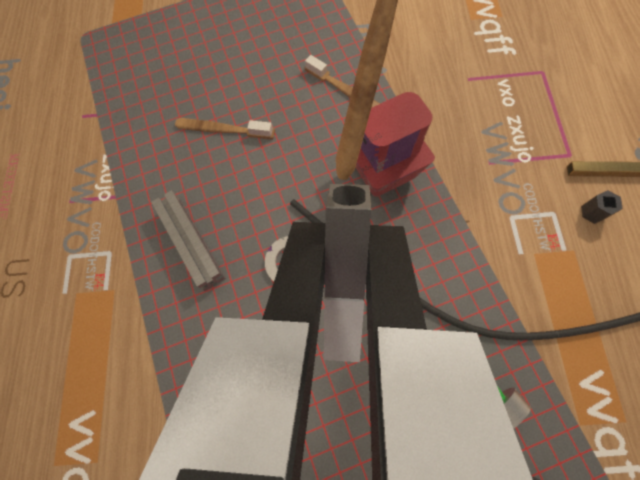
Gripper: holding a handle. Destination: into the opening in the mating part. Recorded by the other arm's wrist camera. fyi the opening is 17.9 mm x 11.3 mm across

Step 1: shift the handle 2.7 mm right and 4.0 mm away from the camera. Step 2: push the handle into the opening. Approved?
No. Swing the handle's back end 12.0° left, pivoting on its leading end. Roll it 11.3° clockwise, as seen from its back end. Then make that move, and slide it straight in.

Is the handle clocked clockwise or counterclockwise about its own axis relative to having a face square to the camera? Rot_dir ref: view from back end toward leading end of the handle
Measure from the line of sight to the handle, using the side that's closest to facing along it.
counterclockwise

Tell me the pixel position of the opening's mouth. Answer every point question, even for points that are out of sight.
(349, 195)

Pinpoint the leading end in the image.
(341, 175)

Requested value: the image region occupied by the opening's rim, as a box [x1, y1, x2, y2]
[332, 185, 365, 205]

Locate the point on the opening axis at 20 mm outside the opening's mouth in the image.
(351, 136)

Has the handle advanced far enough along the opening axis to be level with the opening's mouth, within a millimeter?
no

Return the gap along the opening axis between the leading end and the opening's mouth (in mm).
8.3

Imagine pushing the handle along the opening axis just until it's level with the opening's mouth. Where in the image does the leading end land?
(340, 199)
